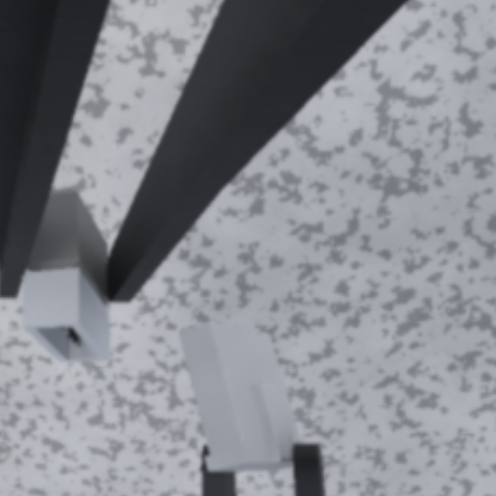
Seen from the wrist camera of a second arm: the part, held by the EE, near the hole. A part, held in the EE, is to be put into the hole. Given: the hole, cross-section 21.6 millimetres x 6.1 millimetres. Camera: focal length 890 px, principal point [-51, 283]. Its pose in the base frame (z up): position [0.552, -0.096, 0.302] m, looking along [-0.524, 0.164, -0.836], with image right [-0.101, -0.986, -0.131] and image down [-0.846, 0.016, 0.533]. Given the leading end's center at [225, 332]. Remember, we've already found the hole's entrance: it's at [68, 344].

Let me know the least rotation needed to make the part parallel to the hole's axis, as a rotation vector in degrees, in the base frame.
[-9, 1, -7]

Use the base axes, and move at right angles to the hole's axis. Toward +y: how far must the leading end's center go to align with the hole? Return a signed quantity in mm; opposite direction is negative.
24.3

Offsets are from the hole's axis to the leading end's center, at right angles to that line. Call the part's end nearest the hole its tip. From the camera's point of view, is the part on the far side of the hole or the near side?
The near side

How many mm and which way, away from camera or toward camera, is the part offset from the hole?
12.5 mm toward the camera.

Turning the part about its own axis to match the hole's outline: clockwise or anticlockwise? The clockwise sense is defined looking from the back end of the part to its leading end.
Clockwise

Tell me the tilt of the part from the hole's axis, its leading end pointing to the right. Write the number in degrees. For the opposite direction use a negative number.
-11

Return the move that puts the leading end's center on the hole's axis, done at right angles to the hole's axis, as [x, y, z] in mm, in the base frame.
[-10.7, 24.3, -8.6]

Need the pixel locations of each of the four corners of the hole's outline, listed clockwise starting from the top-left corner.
[34, 328], [71, 326], [99, 358], [66, 360]

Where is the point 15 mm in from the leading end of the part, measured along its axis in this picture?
[252, 428]

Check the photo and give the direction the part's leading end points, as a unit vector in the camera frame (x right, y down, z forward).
[-0.15, -0.93, 0.33]

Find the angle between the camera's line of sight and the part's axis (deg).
77

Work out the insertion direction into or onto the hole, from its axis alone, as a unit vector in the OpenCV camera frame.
[0.04, -0.95, 0.32]

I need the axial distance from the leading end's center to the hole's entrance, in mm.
1.9

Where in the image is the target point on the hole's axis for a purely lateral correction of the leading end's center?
[68, 355]

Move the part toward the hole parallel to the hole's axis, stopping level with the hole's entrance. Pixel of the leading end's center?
[225, 320]
